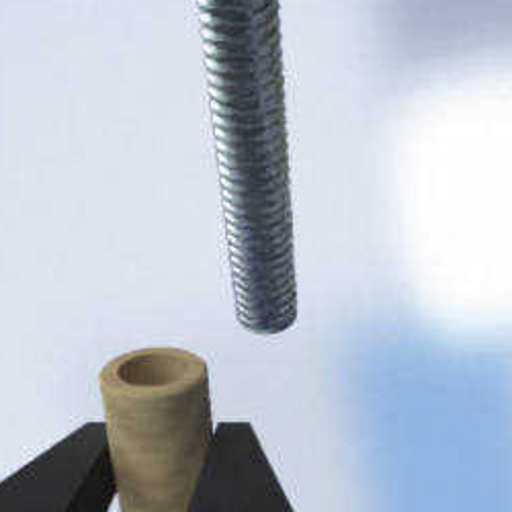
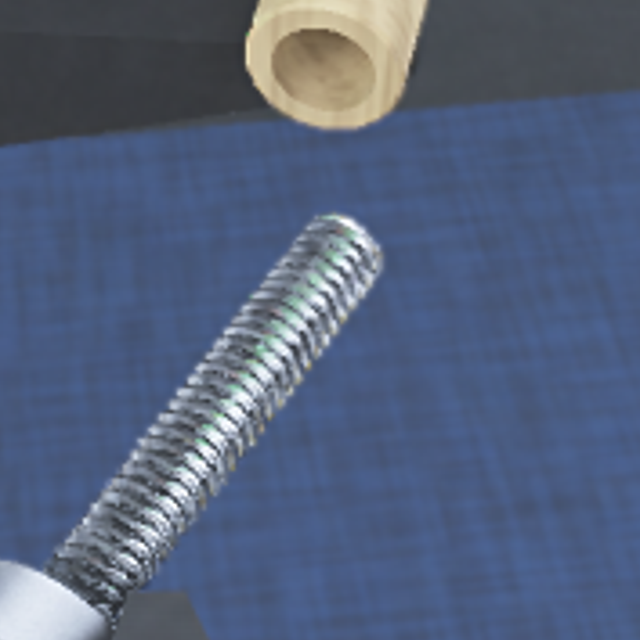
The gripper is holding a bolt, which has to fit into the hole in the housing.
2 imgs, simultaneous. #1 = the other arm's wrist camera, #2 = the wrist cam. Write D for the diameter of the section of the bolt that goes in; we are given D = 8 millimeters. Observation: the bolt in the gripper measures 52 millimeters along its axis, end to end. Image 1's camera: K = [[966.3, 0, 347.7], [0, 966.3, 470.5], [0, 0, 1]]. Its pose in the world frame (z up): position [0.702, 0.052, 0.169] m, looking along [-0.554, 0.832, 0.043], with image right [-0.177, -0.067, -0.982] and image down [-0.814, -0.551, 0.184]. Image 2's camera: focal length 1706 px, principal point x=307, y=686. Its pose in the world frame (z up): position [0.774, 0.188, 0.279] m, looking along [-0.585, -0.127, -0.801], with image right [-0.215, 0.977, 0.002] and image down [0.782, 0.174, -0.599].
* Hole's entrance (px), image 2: x=323, y=70
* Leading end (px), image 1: x=267, y=314
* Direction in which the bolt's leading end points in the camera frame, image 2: [0.51, -0.76, 0.39]
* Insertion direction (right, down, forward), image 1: [0.00, 0.83, 0.55]
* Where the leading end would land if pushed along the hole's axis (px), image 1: x=269, y=355
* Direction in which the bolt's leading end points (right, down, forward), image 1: [0.00, 0.62, 0.79]
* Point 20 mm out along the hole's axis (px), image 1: x=133, y=214
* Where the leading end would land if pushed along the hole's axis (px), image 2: x=359, y=198
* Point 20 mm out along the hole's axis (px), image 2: x=270, y=253
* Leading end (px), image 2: x=346, y=246
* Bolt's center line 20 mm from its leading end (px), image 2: x=228, y=401

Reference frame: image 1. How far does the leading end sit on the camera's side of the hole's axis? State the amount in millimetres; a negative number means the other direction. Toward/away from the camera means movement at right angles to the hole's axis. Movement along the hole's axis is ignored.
-1.6
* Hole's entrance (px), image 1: x=153, y=369

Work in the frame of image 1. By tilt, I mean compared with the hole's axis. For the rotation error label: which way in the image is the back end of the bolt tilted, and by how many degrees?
Left, 3°

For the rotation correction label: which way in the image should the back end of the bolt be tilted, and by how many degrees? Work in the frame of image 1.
Right, 3°
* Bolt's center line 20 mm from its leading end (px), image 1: x=254, y=180
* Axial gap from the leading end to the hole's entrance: 5.7 mm

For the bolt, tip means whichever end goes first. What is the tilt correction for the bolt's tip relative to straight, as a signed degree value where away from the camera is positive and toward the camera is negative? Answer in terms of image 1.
-18°

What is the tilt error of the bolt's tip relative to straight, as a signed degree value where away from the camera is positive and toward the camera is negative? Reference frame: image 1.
+18°
